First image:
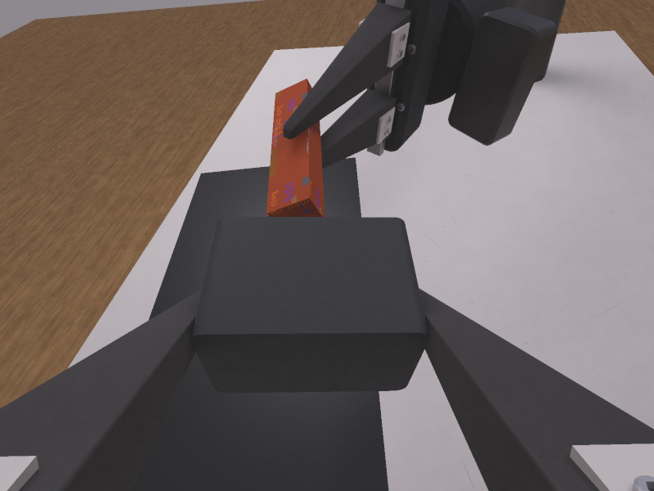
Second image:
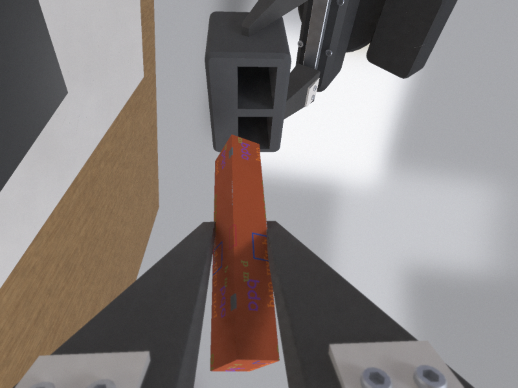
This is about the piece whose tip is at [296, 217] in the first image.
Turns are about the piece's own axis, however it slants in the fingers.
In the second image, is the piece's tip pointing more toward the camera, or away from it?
Away
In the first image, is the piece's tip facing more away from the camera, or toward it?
Toward
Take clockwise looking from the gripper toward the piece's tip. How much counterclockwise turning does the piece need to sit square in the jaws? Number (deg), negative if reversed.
26
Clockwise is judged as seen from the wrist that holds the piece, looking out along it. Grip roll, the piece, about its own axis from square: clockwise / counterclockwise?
Clockwise
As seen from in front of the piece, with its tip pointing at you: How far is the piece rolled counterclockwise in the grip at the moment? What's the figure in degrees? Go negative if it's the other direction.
26
